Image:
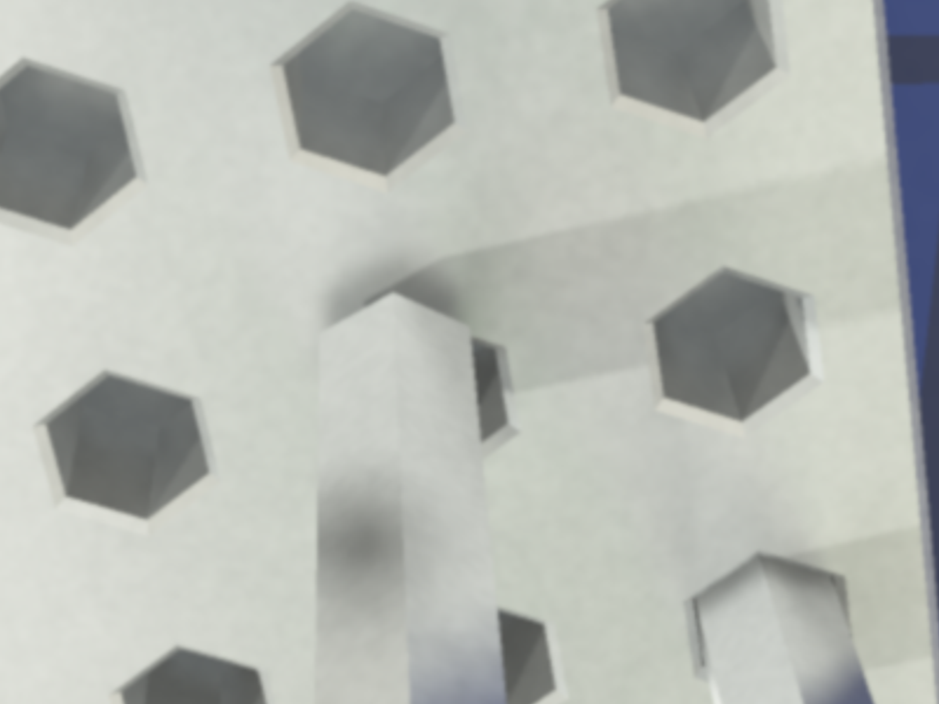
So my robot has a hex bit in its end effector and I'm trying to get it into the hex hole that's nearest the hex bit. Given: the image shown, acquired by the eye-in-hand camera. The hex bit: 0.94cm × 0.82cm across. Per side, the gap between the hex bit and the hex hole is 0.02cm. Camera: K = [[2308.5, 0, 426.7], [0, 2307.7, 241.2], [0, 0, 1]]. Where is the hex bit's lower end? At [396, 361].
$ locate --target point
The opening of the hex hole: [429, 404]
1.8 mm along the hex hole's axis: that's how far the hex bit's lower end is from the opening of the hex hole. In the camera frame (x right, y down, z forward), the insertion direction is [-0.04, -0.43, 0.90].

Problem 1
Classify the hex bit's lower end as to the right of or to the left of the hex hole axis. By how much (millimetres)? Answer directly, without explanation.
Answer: left, 1.7 mm

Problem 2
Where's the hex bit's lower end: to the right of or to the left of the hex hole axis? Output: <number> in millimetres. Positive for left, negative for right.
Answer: 1.7
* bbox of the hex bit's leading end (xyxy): [330, 301, 460, 420]
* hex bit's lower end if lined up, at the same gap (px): [430, 419]

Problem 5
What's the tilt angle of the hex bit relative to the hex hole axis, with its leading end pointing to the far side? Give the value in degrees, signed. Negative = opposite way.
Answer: -3
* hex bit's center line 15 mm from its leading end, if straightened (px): [403, 506]
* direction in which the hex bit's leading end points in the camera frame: [-0.03, -0.48, 0.88]

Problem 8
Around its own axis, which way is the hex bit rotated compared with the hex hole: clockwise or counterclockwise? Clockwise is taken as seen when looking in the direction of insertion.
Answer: clockwise

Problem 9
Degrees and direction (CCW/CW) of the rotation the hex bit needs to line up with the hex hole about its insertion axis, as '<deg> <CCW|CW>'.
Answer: 8 CCW
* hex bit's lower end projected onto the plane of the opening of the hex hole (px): [395, 346]

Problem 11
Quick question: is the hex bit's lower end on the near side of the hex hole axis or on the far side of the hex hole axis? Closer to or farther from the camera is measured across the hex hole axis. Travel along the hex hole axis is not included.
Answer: near side

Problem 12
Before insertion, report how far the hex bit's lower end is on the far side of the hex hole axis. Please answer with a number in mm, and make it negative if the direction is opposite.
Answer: -3.8
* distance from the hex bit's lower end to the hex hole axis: 4.2 mm
